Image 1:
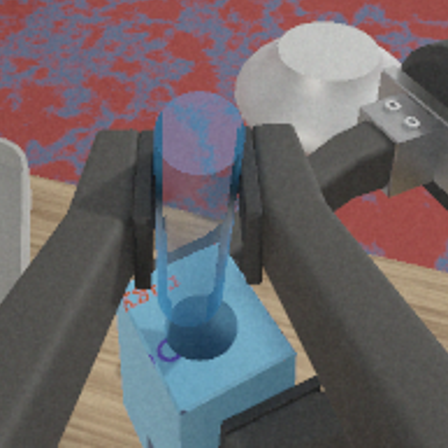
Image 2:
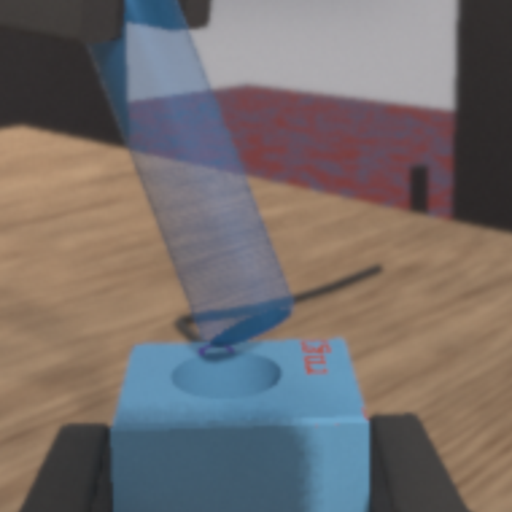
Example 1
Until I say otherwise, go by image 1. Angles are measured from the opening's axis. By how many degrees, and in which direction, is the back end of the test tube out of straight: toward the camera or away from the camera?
21°, toward the camera

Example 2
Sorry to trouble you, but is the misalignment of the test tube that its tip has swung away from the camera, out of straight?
Yes

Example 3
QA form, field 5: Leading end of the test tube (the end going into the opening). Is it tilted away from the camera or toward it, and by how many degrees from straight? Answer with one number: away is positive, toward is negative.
21°

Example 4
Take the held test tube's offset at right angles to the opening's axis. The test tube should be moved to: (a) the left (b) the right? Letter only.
b

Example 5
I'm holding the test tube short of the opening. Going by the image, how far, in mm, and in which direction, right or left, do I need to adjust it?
2.0 mm, right

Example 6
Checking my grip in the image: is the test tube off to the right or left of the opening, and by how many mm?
Left, 2.0 mm

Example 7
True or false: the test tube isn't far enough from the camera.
False

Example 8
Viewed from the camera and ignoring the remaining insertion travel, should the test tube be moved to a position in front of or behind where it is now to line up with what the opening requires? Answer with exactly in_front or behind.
in_front

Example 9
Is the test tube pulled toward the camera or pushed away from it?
pushed

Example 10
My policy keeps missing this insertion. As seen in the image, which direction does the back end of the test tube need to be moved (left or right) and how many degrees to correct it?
Left, 2 degrees
